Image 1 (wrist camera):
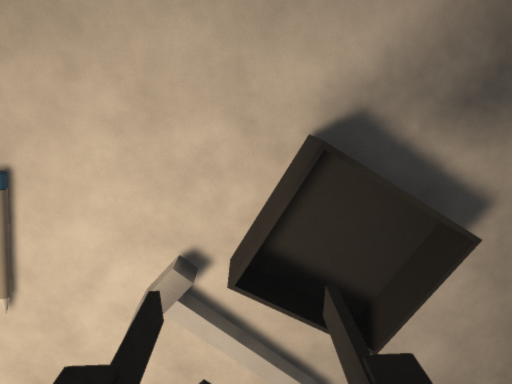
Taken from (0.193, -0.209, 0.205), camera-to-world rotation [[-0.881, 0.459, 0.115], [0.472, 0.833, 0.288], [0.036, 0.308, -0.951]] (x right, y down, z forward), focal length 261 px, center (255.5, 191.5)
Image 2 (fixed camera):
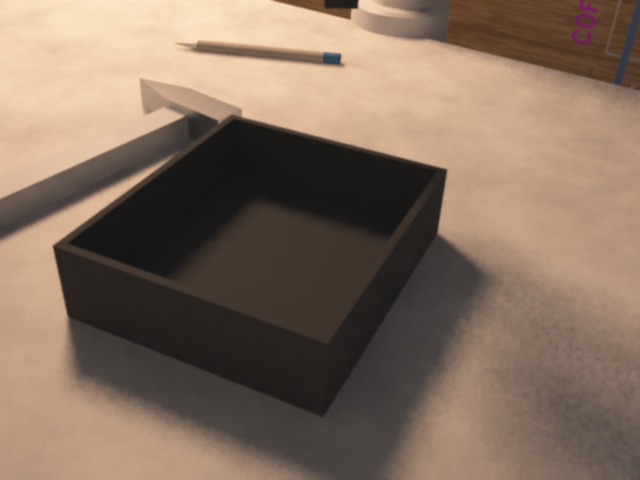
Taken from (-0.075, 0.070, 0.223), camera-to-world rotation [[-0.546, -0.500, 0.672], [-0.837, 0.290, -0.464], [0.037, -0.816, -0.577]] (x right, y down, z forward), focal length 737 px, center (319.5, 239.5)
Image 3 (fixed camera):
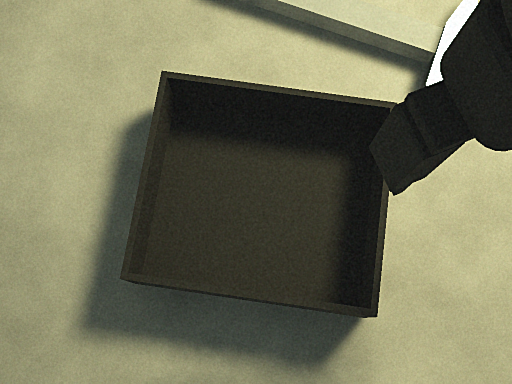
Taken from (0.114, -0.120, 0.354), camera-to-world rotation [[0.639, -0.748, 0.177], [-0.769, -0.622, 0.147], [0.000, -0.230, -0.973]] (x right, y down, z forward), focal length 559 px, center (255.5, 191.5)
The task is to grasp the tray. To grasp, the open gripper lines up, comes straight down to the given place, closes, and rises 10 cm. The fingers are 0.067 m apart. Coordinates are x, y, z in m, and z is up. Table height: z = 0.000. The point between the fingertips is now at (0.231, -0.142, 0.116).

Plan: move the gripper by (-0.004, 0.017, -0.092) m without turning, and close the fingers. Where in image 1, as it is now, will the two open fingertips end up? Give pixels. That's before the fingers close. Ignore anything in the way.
(216, 232) and (304, 230)

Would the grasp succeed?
Yes

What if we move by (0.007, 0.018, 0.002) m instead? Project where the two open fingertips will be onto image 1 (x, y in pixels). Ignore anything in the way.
(171, 346) and (327, 341)

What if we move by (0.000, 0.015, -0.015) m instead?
(190, 306) and (328, 301)

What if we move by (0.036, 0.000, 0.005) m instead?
(84, 350) and (249, 344)

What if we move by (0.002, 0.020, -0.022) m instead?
(193, 303) and (323, 299)

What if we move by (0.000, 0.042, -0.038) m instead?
(222, 309) and (333, 305)

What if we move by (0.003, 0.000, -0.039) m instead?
(179, 256) and (299, 253)

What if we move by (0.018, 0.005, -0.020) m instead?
(149, 297) and (283, 293)

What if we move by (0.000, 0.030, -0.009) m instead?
(204, 335) and (342, 330)
